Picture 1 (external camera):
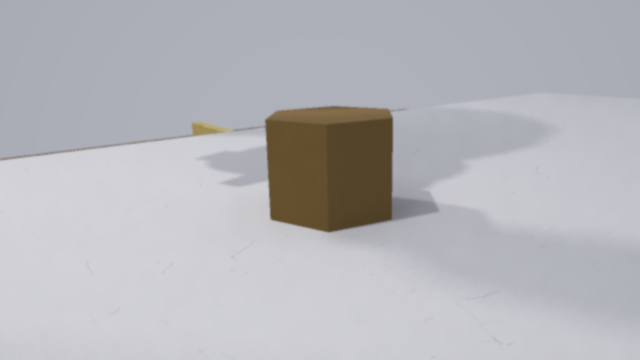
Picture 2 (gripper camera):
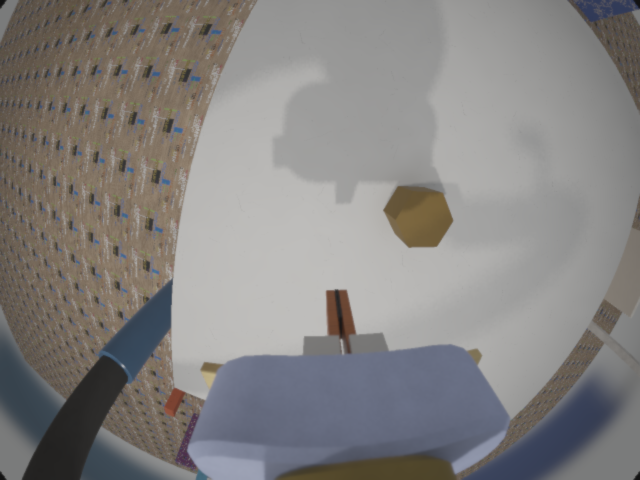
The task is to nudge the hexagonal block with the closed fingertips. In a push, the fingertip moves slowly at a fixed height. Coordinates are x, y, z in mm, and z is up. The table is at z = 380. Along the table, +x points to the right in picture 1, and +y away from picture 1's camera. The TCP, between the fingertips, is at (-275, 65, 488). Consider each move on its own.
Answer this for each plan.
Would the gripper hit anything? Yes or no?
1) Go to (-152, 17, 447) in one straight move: No
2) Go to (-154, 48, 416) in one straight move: Yes
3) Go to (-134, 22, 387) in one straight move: Yes
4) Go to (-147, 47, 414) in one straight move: Yes
